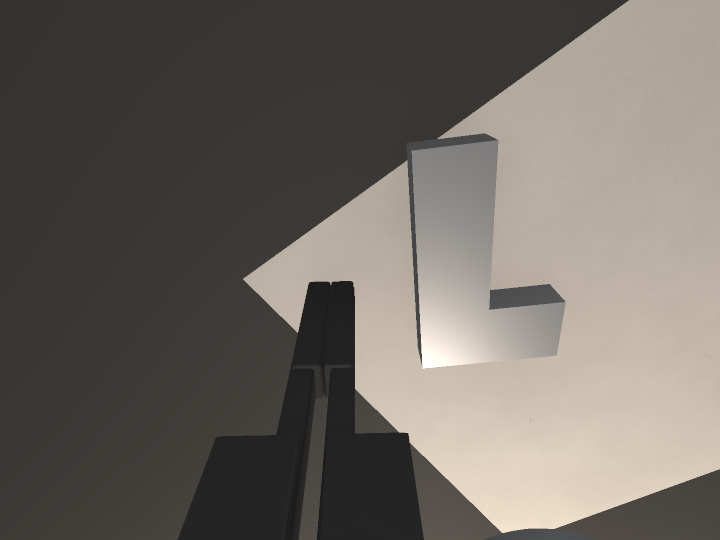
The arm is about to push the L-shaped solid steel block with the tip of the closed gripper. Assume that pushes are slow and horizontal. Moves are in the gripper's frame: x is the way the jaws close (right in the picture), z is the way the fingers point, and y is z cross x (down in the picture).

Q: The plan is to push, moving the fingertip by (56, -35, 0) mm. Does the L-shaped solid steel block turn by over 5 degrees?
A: Yes

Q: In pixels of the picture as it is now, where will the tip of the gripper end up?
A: (501, 199)

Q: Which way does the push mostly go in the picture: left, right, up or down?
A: right

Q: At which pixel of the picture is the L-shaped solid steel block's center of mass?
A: (467, 279)
